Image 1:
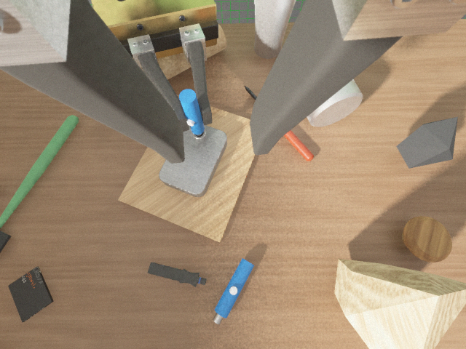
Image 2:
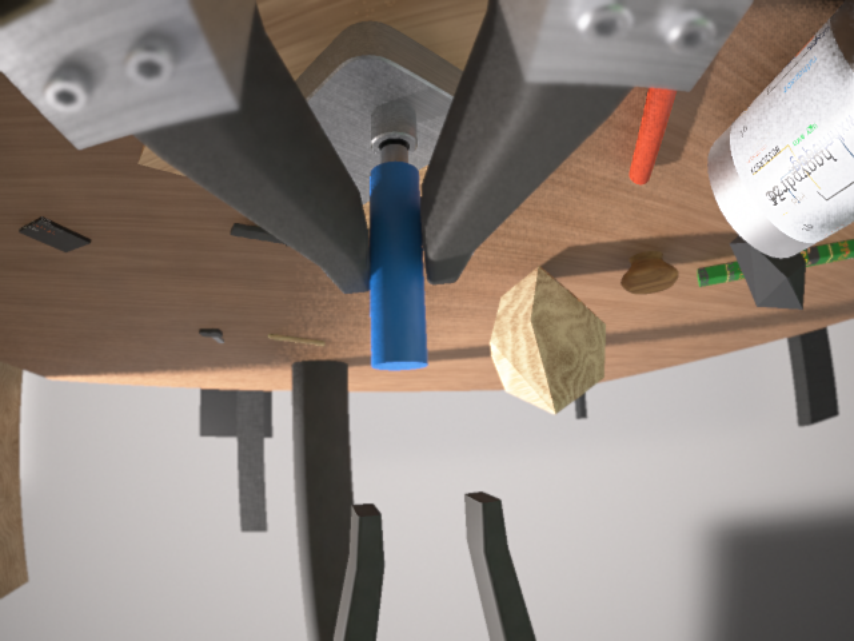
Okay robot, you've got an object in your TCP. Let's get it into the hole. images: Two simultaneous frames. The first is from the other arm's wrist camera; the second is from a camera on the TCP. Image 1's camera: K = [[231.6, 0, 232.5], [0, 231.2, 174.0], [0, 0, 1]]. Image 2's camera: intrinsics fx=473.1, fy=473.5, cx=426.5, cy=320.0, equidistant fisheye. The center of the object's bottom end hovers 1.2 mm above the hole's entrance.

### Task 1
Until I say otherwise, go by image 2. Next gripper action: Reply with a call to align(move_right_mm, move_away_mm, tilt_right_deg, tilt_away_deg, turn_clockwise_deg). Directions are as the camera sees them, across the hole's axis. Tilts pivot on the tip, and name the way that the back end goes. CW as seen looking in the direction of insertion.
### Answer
align(0.0, -0.1, 0, 0, 0)

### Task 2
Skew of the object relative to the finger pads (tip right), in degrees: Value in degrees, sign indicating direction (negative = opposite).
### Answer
4
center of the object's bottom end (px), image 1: (199, 132)
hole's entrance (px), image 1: (199, 133)
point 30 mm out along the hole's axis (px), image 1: (192, 113)
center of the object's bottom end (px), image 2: (394, 151)
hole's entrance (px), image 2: (394, 146)
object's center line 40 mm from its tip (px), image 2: (398, 322)
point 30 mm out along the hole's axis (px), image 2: (396, 268)
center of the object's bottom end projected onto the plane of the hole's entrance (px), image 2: (394, 147)
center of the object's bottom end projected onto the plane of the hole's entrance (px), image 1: (199, 133)
